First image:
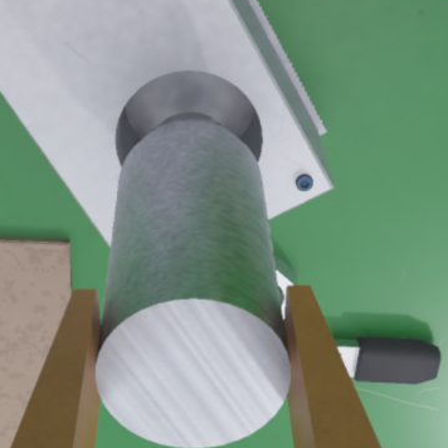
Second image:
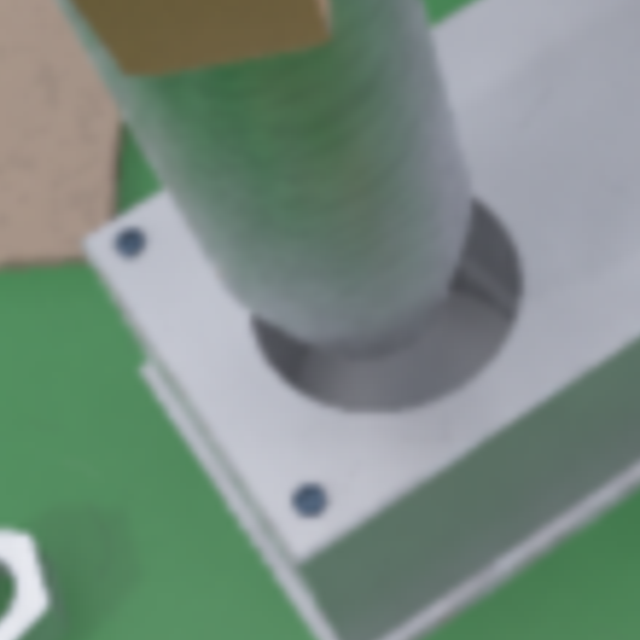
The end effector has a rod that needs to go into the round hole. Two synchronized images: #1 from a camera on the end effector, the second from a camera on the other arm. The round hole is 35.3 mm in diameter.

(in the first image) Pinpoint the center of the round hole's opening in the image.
[188, 142]
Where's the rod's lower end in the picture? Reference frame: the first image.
[189, 150]
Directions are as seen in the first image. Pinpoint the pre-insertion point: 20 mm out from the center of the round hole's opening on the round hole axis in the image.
[187, 178]
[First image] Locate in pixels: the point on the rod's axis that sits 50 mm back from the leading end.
[191, 265]
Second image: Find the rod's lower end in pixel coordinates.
[369, 290]
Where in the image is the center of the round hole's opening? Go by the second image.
[384, 289]
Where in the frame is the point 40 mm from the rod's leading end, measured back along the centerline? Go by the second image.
[292, 103]
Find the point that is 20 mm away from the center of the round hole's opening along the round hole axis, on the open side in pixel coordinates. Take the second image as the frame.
[358, 201]
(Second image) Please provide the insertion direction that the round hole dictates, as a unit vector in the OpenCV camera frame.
[0.13, 0.50, 0.86]
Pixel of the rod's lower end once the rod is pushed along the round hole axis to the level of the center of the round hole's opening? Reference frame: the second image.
[370, 293]
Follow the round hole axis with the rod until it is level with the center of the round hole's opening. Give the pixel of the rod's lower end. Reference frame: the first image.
[189, 149]
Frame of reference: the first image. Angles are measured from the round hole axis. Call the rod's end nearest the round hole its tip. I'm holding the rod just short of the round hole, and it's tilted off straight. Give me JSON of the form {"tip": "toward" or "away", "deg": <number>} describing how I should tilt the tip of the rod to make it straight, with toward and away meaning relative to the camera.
{"tip": "away", "deg": 3}
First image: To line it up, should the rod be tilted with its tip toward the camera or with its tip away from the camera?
Tilt it 3° with its tip away from the camera.
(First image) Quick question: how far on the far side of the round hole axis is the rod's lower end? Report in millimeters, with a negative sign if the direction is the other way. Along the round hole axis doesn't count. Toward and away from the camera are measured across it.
+1.8
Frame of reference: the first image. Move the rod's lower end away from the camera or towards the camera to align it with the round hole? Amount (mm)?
towards, 1.8 mm
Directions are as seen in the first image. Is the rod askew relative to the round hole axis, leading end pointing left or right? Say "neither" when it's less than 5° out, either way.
neither
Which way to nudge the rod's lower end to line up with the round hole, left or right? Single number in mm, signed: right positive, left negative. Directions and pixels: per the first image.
-0.3
